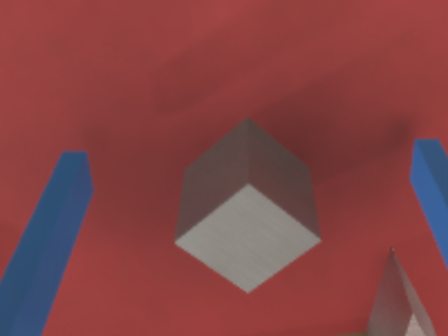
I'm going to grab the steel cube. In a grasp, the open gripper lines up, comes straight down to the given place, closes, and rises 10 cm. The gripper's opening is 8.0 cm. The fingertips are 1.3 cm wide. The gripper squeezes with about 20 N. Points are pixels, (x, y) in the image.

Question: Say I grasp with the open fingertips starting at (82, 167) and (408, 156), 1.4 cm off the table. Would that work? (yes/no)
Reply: no
